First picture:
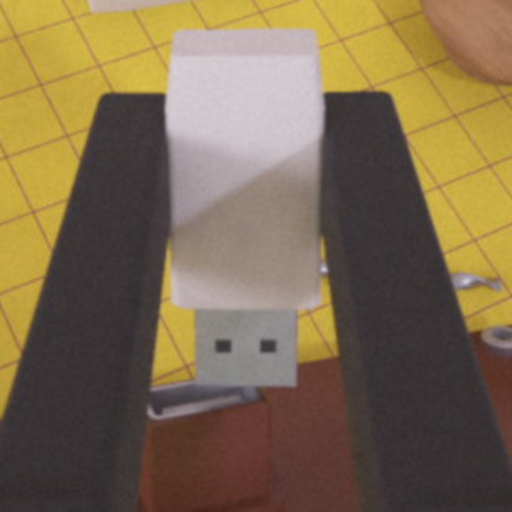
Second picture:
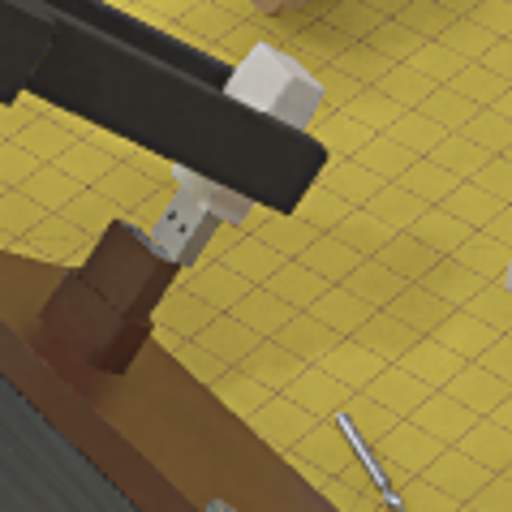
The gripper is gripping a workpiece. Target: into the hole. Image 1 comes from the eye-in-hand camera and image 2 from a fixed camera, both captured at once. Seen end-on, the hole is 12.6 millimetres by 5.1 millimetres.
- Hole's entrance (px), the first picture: (200, 395)
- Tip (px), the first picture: (245, 376)
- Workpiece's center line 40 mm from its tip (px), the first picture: (244, 62)
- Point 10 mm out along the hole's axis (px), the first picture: (198, 322)
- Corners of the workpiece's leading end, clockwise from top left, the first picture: (196, 365), (295, 366), (296, 388), (195, 387)
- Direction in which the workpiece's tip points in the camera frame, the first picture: [0.03, 0.94, 0.35]
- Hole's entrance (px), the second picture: (148, 241)
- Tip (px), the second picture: (169, 251)
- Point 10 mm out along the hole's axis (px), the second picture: (176, 199)
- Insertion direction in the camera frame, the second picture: [-0.50, 0.77, 0.39]
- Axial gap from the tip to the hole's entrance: 1.5 mm
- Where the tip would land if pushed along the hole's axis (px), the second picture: (165, 257)
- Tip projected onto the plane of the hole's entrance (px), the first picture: (245, 387)
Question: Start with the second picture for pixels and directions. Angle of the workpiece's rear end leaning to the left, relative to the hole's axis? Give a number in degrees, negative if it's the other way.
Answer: 0.0
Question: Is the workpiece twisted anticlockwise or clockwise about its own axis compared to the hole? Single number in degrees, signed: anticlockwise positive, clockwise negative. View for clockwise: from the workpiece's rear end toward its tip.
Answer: -19.0
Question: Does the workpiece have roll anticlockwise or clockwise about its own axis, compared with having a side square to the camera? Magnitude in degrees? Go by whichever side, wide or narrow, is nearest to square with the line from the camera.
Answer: Can't tell exactly from this view: somewhere between 23.0° anticlockwise and 56.0° anticlockwise. I'd look again from closer, or from another side.
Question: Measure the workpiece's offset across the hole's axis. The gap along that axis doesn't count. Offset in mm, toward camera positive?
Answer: 3.5 mm
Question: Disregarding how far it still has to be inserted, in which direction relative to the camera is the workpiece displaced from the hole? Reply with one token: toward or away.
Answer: toward
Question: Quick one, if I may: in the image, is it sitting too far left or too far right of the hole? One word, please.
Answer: right
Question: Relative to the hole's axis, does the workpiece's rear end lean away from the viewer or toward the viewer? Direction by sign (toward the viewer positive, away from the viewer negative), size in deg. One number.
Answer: 0.0
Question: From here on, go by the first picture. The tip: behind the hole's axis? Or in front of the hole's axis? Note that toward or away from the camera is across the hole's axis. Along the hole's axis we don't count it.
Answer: Behind
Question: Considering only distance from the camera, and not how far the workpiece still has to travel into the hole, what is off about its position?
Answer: It is too far from the camera
